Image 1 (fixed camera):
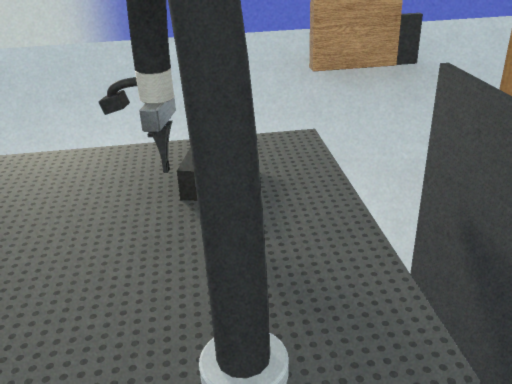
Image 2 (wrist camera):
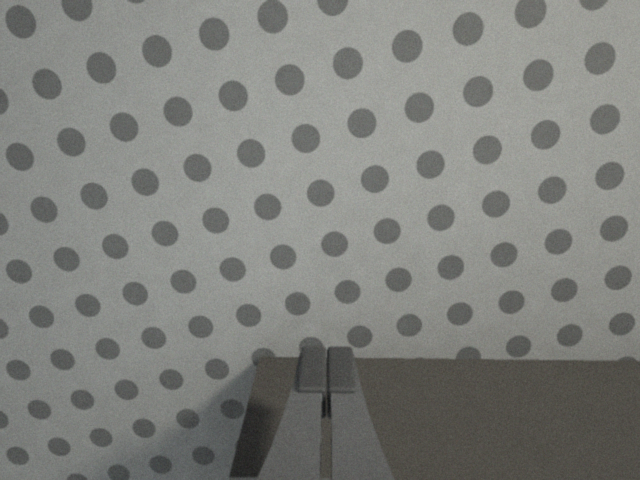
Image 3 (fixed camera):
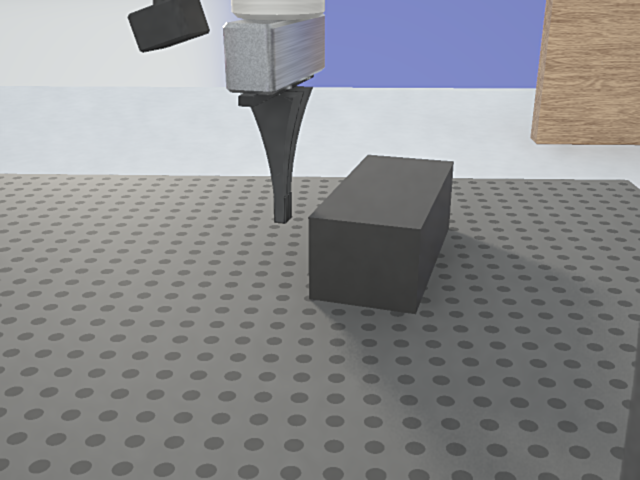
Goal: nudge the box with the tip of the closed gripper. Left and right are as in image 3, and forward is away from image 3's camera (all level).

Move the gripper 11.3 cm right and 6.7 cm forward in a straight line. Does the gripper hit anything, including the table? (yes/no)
yes
